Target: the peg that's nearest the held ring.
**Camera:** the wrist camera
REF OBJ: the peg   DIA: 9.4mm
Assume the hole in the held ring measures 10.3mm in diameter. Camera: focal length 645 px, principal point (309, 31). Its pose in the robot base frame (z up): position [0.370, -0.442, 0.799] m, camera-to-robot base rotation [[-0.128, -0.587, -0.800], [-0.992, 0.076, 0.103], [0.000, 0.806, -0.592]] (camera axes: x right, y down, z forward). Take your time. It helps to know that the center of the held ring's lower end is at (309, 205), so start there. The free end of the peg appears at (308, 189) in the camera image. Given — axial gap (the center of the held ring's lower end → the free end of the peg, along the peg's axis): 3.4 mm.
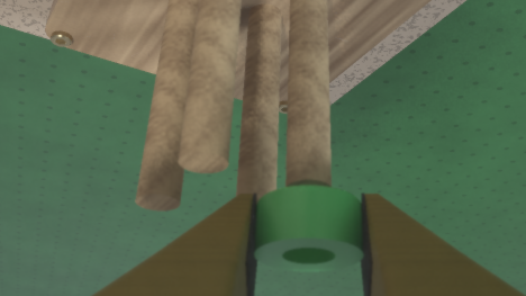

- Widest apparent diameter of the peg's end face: 46 px
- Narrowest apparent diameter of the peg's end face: 18 px
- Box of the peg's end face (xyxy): [285, 179, 331, 197]
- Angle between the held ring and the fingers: 29°
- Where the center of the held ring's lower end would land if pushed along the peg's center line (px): (309, 189)
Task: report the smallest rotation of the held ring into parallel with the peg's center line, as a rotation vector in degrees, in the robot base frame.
[0, 0, 0]
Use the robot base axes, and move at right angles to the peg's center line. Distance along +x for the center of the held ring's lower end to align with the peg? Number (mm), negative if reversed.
0.1
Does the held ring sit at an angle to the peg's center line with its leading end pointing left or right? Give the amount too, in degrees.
0°
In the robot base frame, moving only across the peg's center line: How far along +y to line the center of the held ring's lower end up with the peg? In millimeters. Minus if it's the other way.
0.1
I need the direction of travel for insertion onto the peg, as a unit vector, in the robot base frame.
[0.00, 0.00, -1.00]
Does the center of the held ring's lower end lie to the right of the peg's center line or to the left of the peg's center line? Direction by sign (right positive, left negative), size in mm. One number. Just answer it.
0.1
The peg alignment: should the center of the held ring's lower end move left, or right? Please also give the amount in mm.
Left, 0.1 mm
